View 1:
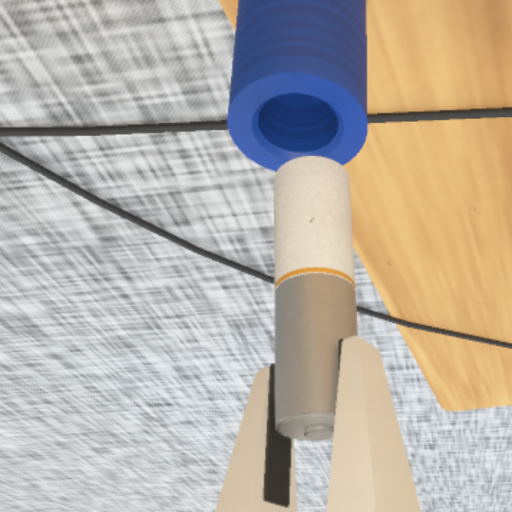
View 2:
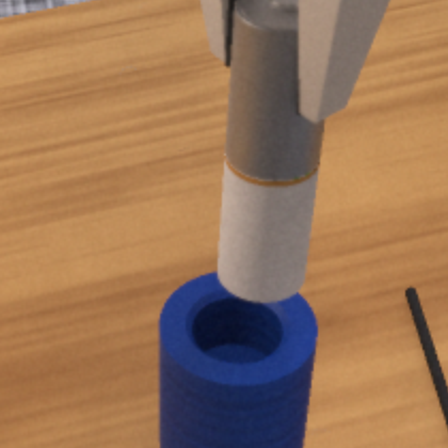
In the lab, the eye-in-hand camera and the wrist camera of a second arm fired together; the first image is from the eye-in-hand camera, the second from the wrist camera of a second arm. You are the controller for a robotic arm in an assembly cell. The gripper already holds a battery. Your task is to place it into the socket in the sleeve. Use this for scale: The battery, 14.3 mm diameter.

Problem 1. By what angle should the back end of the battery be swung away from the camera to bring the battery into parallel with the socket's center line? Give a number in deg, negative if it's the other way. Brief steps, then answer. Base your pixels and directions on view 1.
Tip at [311, 179]
50 mm back along its center line: [319, 428]
If it were straight, that would be at [304, 426]
The difference has a component of 1.8 px away from the camera
At about 2.16 px/mm, that's 1.8 / 2.16 = 0.8 mm
Its back end leans asin(0.8 / 50) = 1° that way, so its tip points towards the camera
Answer: -1
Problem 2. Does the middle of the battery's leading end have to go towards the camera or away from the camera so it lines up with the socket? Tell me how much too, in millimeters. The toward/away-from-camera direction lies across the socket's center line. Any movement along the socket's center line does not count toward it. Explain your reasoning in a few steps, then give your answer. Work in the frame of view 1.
View 1: tip at [311, 179], socket at [297, 128]
View 2: tip at [260, 274], socket at [237, 325]
Let g be the gap along the axis, d the offset away from view 1's camera, and s the offset to the right in view 1
s ≈ 3.0 mm
In view 1 it looks 9.0 mm out along the axis: 0.73 g + 0.69 d - 0.01 s = 9.0
In view 2 it looks 3.3 mm across the axis (right is positive): 1.0 d - 0.02 s = 3.3
Solving: g = 9.2 mm, d = 3.4 mm
Answer: Towards, 3.4 mm
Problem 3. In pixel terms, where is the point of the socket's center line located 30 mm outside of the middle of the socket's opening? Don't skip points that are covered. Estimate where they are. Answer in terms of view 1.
[292, 261]
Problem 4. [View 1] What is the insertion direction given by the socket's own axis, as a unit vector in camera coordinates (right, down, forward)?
[0.00, -0.91, 0.40]
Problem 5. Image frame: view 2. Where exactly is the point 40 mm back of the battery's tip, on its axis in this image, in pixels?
[280, 67]
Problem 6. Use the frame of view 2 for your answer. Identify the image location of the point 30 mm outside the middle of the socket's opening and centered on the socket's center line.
[245, 189]
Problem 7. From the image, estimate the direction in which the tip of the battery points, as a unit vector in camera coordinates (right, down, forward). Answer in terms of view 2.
[0.04, 0.76, 0.65]
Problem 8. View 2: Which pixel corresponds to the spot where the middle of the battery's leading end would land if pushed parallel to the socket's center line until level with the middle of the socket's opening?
[257, 313]
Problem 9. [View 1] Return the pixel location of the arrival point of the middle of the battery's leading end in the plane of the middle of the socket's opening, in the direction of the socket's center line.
[313, 142]
